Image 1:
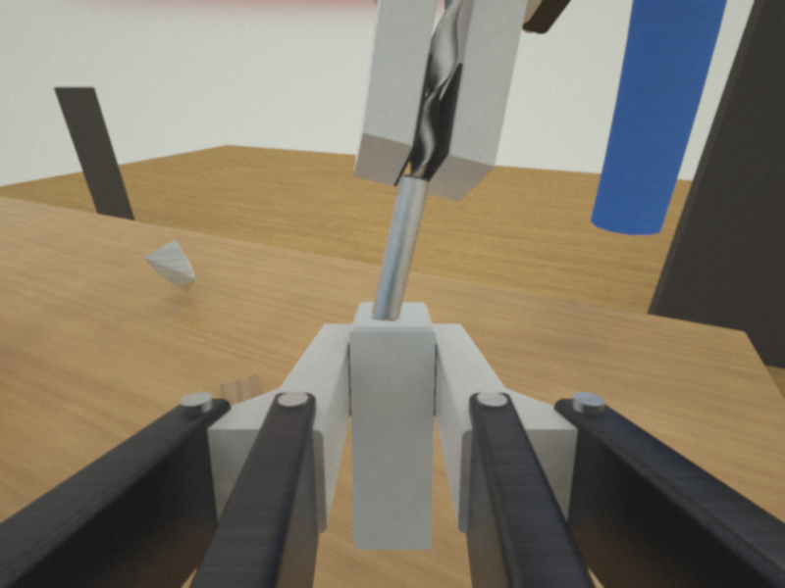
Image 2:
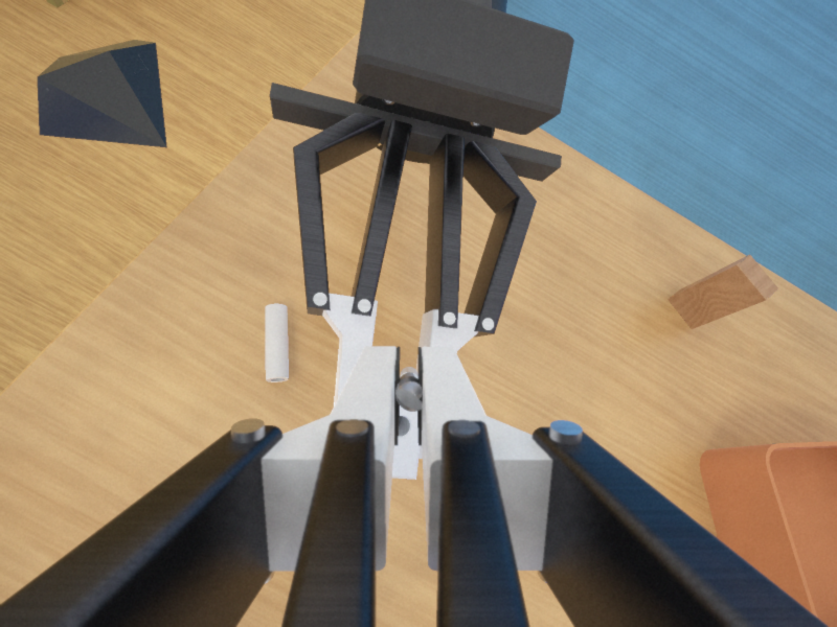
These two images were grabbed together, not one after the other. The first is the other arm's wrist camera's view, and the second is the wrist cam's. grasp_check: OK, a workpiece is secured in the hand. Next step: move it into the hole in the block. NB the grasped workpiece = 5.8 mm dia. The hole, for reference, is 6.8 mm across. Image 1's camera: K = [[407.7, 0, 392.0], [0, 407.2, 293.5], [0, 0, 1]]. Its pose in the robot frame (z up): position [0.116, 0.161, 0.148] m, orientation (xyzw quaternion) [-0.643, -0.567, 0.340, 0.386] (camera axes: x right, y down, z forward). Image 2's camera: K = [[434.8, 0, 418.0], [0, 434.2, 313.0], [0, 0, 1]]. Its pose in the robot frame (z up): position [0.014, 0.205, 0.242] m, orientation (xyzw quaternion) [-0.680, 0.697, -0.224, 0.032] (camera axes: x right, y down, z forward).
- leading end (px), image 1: x=384, y=317
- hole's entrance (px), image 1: x=385, y=316
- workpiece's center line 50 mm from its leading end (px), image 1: x=441, y=58
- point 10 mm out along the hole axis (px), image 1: x=385, y=276
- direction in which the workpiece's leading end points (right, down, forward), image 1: [-0.21, 0.96, 0.16]
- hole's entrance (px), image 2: x=400, y=426
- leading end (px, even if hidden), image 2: x=409, y=375
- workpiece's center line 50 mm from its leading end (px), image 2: x=409, y=391
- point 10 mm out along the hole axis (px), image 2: x=406, y=431
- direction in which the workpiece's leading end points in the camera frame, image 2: [-0.02, 0.07, 1.00]
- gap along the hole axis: 4.4 mm
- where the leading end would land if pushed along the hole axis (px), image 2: x=406, y=374
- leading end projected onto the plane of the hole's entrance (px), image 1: x=384, y=338

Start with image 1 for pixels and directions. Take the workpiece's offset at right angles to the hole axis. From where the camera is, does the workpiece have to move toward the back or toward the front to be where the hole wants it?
back

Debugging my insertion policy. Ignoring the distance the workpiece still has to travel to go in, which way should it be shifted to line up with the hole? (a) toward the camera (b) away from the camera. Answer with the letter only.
b

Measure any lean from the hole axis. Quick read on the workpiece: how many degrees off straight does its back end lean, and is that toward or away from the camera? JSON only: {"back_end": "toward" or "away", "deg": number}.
{"back_end": "away", "deg": 2}

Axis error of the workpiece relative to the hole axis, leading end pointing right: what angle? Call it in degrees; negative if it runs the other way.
-12

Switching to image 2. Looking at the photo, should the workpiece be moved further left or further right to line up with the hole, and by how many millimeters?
Further left, 1.9 mm

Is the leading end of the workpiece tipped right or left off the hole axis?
right

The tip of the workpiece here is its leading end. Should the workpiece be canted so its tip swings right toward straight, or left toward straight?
Left
